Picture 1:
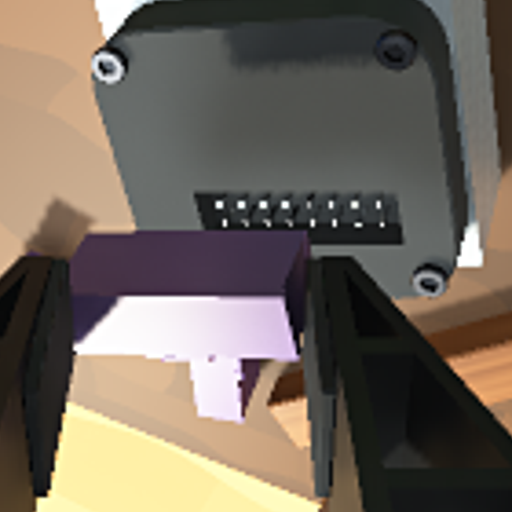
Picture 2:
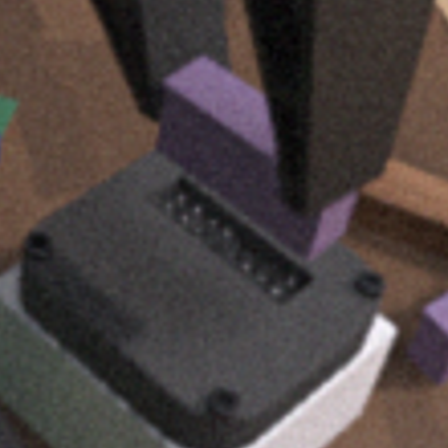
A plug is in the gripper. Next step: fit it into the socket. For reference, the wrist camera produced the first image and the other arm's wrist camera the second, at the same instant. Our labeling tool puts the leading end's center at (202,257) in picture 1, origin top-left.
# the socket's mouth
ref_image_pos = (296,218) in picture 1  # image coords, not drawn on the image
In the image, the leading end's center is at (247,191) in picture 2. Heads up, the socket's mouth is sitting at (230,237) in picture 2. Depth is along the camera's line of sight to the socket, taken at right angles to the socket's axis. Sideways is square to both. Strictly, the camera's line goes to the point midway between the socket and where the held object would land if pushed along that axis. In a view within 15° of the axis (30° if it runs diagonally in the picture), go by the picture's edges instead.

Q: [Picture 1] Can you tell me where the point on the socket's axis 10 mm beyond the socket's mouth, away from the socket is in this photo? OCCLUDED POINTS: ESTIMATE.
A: (281,253)

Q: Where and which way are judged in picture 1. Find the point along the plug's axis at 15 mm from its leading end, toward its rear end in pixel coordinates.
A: (170,319)

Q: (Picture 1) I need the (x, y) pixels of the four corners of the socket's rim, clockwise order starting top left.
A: (192,192), (396,191), (404,245), (206,243)

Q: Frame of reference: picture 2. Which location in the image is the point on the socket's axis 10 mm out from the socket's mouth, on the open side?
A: (239,202)

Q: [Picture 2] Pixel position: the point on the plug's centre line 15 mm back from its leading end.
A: (263,130)

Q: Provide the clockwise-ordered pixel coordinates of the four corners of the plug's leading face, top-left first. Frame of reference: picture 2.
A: (154,150), (192,125), (342,234), (306,263)

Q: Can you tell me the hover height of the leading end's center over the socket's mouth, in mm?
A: 25.0 mm

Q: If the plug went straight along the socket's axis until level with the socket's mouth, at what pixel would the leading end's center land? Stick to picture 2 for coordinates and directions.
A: (222,283)

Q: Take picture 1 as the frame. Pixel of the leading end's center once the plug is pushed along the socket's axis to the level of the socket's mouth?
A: (248,170)

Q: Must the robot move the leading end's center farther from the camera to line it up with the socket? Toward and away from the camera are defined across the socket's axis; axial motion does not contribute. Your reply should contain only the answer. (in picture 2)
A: yes

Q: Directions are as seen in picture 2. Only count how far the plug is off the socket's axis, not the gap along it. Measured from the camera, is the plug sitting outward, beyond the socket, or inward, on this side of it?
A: Inward

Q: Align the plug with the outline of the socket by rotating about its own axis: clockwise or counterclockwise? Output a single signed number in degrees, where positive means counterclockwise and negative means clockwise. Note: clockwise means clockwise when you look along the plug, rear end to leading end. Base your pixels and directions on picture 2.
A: -1

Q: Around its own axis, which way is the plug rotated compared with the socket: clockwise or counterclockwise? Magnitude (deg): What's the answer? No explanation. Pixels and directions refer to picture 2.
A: counterclockwise, 1°

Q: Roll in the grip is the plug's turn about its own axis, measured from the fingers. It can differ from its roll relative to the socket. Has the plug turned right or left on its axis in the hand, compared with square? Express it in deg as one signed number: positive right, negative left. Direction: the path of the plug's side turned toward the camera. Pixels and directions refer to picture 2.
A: 14

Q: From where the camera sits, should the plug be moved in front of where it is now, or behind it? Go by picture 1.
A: behind
